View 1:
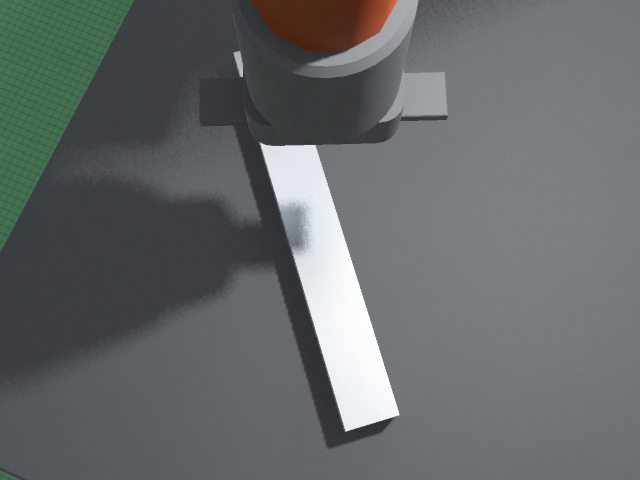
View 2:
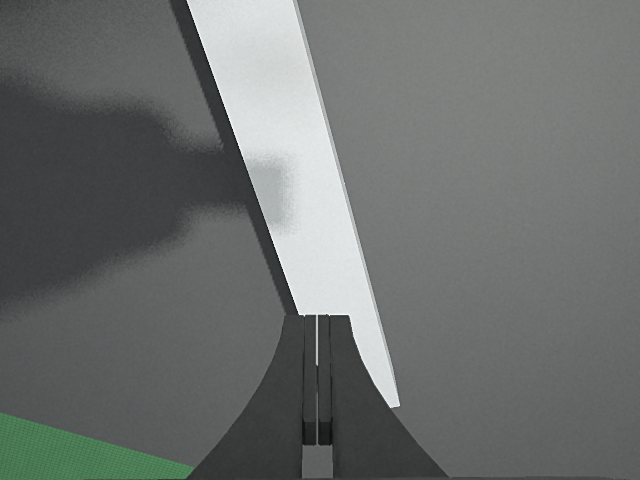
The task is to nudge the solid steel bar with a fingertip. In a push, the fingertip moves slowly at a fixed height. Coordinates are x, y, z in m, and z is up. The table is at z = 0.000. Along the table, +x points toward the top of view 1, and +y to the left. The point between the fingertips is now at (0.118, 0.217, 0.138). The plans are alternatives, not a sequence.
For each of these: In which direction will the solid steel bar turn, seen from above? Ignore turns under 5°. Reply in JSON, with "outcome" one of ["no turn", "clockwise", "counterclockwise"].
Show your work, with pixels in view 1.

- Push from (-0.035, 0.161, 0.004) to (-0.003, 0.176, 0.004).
Center of mass: (312, 229)
Path: (411, 439) to (386, 387)
The line of the push goes through the center of mass.
That leaves almost no lever to turn it.
Answer: {"outcome": "no turn"}

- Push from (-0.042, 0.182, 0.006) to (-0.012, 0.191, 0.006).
Center of mass: (312, 229)
Path: (377, 449) to (363, 401)
The line of the push goes through the center of mass.
That leaves almost no lever to turn it.
Answer: {"outcome": "no turn"}
